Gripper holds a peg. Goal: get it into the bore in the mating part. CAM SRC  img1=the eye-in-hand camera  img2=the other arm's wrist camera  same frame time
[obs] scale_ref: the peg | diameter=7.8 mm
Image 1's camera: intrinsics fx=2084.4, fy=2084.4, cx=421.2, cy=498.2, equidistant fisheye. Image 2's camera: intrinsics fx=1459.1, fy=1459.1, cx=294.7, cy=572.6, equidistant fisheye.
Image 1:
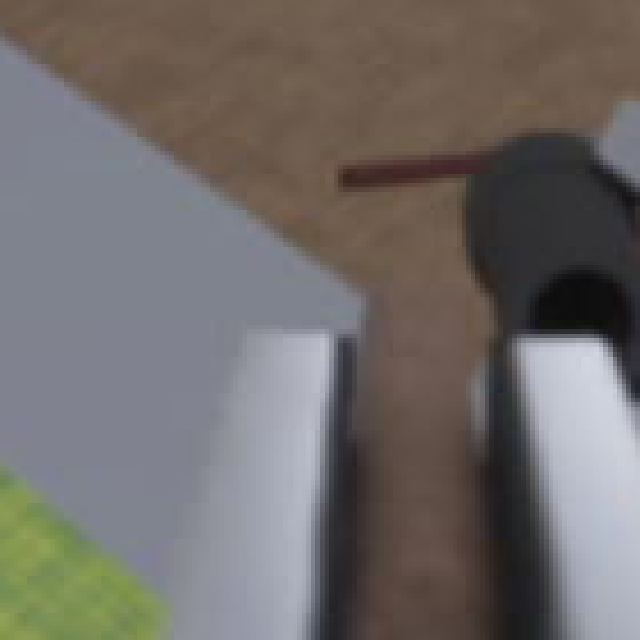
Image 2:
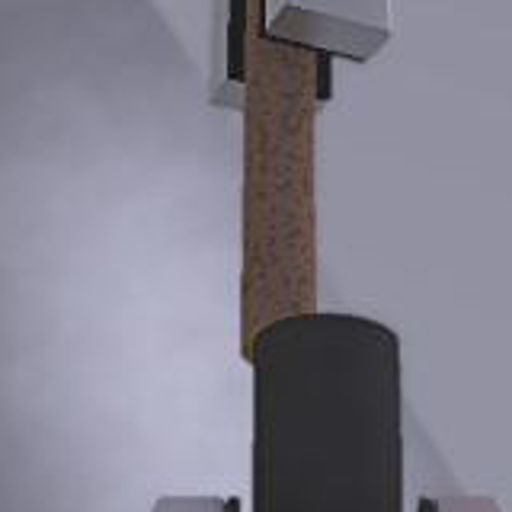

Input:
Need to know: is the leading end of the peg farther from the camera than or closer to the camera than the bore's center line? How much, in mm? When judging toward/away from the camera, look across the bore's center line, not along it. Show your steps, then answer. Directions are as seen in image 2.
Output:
Image 2: leading end at [277, 361], bore at [326, 339]
Image 1: leading end at [413, 314], bore at [581, 322]
Let g be the gap along the axis, d the offset away from image 2's camera, and s the offset to the right in image 2
s ≈ -4.7 mm
In image 2 it looks -2.1 mm out along the axis: 0.93 g - 0.38 d - 0.01 s = -2.1
In image 1 it looks -12.2 mm across the axis (right is positive): -0.71 d + 0.71 s = -12.2
Solving: g = 2.8 mm, d = 12.5 mm
So: Farther, 12.5 mm
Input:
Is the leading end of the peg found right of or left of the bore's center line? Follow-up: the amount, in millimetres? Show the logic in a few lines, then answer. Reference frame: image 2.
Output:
Leading end at [277, 361], bore at [326, 339]
Gap along the axis ≈ 2.8 mm
Pushed straight in, it lands at [277, 386]
Its miss has a component of 49.0 px left
Scale that way ≈ 10.39 px/mm
Offset = 49.0 / 10.39 = 4.7 mm
So: Left, 4.7 mm
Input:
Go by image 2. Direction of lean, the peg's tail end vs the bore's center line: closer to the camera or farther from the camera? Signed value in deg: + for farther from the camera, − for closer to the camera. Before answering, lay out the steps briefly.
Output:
Leading end at [277, 361]
30 mm back along its center line: [279, 107]
If it were straight, that would be at [279, 106]
The difference has a component of 0.2 px farther from the camera
At about 4.72 px/mm, that's 0.2 / 4.72 = 0.0 mm
Its tail end leans asin(0.0 / 30) = 0° that way
So: 0
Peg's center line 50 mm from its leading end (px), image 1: [420, 560]
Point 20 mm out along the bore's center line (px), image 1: [606, 399]
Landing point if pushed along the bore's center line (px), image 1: [412, 304]
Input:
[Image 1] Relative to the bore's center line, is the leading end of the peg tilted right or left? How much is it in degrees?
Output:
0°
